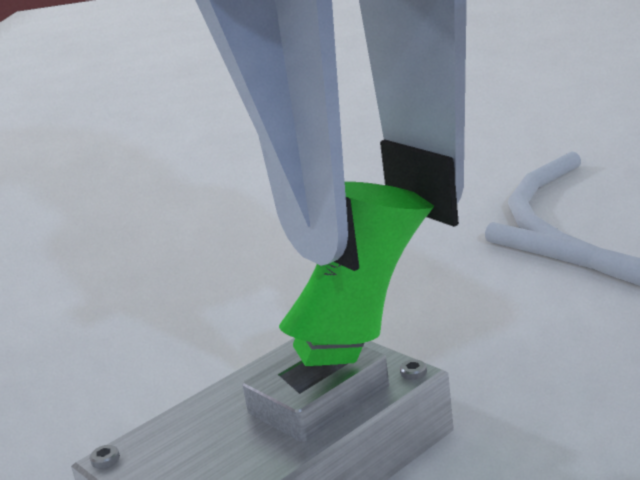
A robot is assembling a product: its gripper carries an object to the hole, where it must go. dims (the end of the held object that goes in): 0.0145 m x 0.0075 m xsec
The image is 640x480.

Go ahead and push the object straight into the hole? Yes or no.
No. Swing the object's back end 27.4° to the left, pivoting on its leading end. Twist it 7.1° anticlockwise, as seen from its back end. Shift the object 1.9 mm to the left and 1.9 mm further from the camera. Then guide it straight in.
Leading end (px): (321, 355)
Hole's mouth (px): (314, 368)
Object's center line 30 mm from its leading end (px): (370, 232)
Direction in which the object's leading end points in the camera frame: [-0.33, 0.88, 0.34]
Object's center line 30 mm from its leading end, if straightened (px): (301, 228)
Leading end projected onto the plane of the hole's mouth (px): (323, 371)
